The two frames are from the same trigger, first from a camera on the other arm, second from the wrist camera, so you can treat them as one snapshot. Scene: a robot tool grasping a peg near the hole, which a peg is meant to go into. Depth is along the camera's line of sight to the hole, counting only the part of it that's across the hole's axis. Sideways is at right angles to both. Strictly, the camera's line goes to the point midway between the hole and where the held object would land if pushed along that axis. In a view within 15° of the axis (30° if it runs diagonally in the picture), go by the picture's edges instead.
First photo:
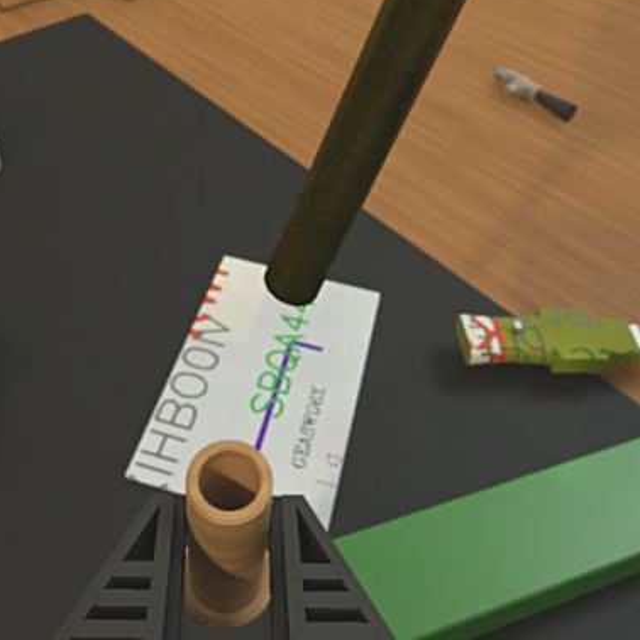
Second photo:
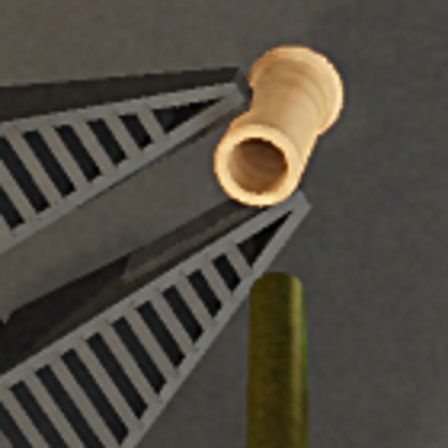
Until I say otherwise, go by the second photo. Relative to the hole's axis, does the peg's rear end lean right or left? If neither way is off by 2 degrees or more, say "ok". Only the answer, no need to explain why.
Right
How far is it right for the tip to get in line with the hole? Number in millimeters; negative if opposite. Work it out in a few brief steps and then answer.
Tip at (277, 294), hole at (257, 166)
Gap along the axis ≈ 29.4 mm
Pushed straight in, it lands at (318, 186)
Its miss has a component of 63.8 px right
Scale that way ≈ 8.33 px/mm
Offset = 63.8 / 8.33 = 7.7 mm
So: -7.7
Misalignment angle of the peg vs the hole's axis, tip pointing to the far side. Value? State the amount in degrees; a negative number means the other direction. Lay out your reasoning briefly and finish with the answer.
Tip at (277, 294)
20 mm back along its center line: (277, 428)
If it were straight, that would be at (240, 392)
The difference has a component of 21.3 px to the far side
At about 9.49 px/mm, that's 21.3 / 9.49 = 2.2 mm
Its rear end leans asin(2.2 / 20) = 6° that way, so its tip points to the near side
So: -6
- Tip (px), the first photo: (291, 283)
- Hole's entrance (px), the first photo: (229, 479)
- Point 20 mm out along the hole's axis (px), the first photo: (232, 383)
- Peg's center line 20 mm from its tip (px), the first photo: (362, 131)
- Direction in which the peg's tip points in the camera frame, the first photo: [-0.27, 0.77, 0.58]
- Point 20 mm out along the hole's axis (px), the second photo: (223, 234)
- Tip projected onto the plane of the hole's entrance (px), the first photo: (275, 437)
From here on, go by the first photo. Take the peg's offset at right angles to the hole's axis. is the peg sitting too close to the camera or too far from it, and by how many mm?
too far from the camera, 5.7 mm
